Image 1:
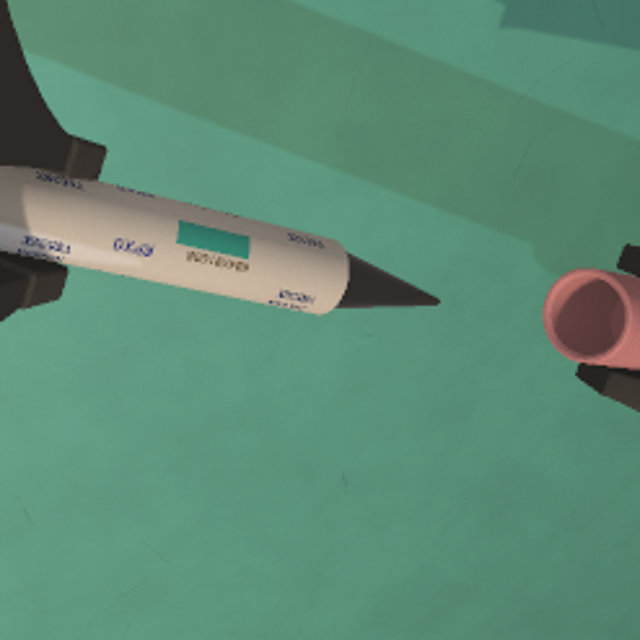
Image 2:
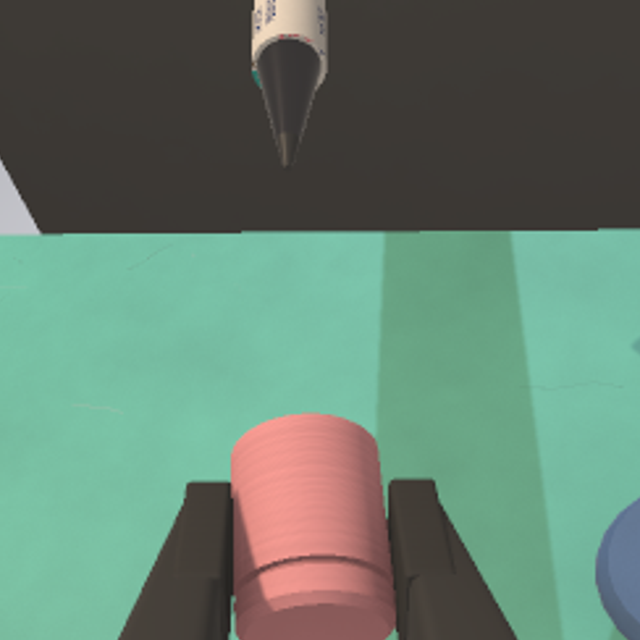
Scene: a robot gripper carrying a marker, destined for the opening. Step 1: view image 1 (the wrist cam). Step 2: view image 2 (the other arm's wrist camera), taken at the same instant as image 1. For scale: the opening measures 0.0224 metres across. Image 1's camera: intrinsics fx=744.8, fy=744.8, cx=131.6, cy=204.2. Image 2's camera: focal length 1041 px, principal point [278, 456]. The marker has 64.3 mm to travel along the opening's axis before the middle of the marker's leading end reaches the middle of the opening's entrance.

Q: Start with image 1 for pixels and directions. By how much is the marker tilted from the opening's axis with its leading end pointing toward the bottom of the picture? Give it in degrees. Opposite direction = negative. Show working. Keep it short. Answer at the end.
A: Leading end at [437, 301]
50 mm back along its center line: [261, 262]
If it were straight, that would be at [258, 274]
The difference has a component of 12.9 px toward the top of the picture
At about 4.65 px/mm, that's 12.9 / 4.65 = 2.8 mm
Its back end leans asin(2.8 / 50) = 3° that way, so its leading end points toward the bottom of the picture
Final answer: +3
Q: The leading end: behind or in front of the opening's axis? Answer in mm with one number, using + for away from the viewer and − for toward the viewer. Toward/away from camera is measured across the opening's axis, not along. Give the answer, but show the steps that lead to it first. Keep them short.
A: Image 1: leading end at [437, 301], opening at [583, 314]
Image 2: leading end at [287, 168], opening at [304, 455]
Let g be the gap along the axis, d the offset away from image 1's camera, and s the offset downward in image 1
s ≈ 2.5 mm
In image 1 it looks 29.9 mm out along the axis: 0.6 g + 0.8 d - 0.01 s = 29.9
In image 2 it looks 59.9 mm out along the axis: 0.84 g - 0.53 d + 0.15 s = 59.9
Solving: g = 64.1 mm, d = -10.7 mm
Final answer: -10.7
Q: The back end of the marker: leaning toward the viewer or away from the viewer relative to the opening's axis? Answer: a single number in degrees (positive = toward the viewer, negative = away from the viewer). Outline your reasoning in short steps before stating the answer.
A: Leading end at [437, 301]
50 mm back along its center line: [261, 262]
If it were straight, that would be at [258, 274]
The difference has a component of 1.3 px toward the viewer
At about 2.46 px/mm, that's 1.3 / 2.46 = 0.5 mm
Its back end leans asin(0.5 / 50) = 1° that way, so its leading end points away from the viewer
Final answer: +1
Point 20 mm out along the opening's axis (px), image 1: [532, 306]
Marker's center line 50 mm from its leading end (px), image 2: [289, 23]
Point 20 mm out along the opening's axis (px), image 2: [298, 369]
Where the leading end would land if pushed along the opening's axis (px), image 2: [305, 419]
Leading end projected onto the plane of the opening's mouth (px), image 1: [620, 329]
